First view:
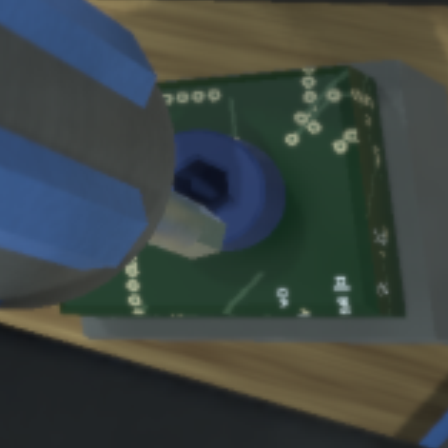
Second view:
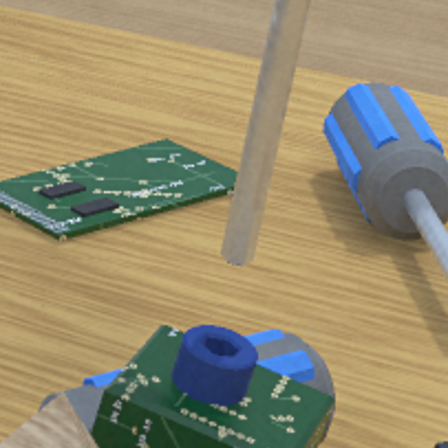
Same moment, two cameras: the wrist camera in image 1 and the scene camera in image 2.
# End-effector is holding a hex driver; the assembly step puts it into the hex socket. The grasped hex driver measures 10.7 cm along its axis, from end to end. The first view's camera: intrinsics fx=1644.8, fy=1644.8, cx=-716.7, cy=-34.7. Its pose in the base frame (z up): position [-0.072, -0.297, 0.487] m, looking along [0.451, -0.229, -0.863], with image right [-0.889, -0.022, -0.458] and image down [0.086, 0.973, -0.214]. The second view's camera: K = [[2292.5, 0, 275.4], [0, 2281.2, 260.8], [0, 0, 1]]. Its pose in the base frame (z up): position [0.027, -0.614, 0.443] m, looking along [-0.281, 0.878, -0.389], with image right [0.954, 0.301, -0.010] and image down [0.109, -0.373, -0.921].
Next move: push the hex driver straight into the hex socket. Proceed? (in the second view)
No. Swing the hex driver's tail end 5° right, pivoting on its leading end. Roll it 15° counterclockwise, as seen from its tail end. Shift the hex driver 2.0 mm right and 5.8 mm closer to the camera. Then slide it straight in.
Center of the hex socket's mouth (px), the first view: [199, 187]
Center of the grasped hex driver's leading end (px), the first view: [198, 232]
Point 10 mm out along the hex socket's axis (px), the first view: [165, 178]
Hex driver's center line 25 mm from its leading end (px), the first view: [127, 203]
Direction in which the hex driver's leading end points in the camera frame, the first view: [0.64, 0.22, 0.73]
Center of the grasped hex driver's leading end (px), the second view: [236, 259]
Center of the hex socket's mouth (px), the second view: [221, 345]
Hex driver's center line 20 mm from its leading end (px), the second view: [261, 142]
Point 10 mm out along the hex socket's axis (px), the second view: [239, 290]
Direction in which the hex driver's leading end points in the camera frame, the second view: [-0.20, 0.86, 0.47]
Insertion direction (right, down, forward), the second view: [-0.28, 0.84, 0.46]
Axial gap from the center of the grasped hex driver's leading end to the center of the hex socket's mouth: 11.8 mm
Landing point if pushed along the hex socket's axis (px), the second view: [215, 323]
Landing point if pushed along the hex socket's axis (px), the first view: [237, 240]
